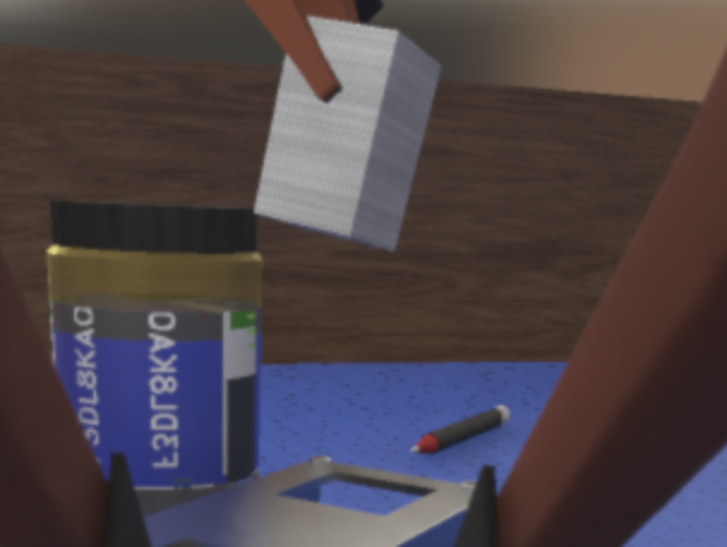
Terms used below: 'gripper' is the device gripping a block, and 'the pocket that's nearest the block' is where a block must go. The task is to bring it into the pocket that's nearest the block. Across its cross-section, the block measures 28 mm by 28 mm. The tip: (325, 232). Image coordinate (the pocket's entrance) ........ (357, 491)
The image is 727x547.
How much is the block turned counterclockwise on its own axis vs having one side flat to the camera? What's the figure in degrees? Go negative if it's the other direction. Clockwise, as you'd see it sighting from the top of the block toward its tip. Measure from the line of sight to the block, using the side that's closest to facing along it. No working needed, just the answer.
-28
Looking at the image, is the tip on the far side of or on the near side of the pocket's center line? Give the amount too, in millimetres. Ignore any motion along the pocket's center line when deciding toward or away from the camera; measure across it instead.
Hard to tell from this view: somewhere between 4.0 mm to the far side and 16.0 mm to the far side. A closer look or another angle would help.
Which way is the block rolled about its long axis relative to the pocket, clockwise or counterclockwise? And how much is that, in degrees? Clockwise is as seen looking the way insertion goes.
counterclockwise, 2 degrees
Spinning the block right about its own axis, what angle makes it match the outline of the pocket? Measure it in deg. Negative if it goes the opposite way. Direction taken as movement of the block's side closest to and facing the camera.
-2
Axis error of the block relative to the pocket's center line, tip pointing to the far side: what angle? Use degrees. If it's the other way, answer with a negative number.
-3
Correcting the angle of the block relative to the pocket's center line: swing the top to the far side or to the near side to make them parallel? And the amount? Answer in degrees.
near side, 3 degrees
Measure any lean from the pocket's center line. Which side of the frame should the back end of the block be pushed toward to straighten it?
Left
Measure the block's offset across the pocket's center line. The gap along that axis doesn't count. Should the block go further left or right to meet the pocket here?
right
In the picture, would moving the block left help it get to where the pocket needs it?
No
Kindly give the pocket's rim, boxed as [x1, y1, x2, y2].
[273, 471, 438, 515]
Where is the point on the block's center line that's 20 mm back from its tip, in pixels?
(344, 149)
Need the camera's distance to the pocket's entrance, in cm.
29.5 cm
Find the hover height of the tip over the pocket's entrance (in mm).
66.6 mm
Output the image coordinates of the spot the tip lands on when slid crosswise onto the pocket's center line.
(372, 235)
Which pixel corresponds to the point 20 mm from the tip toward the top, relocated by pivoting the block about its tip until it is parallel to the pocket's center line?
(329, 146)
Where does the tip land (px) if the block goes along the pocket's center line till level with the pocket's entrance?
(316, 483)
